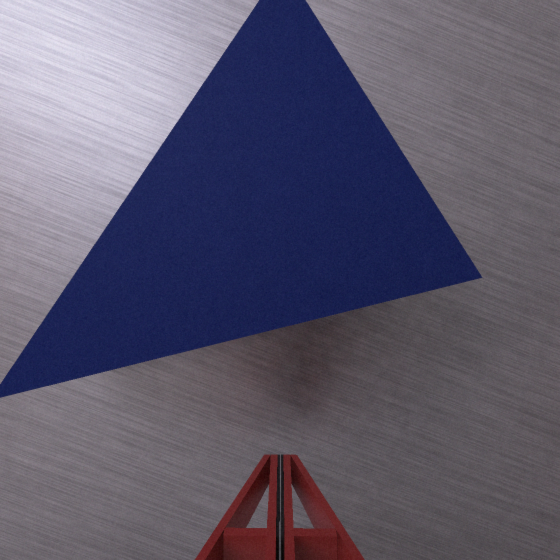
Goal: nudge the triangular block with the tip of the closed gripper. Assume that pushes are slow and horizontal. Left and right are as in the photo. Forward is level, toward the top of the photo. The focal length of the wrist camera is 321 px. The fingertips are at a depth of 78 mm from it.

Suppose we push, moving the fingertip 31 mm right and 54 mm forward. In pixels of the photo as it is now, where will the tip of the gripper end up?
(415, 241)

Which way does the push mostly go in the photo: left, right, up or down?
up

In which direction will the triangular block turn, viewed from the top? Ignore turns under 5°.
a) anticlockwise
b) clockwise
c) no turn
a
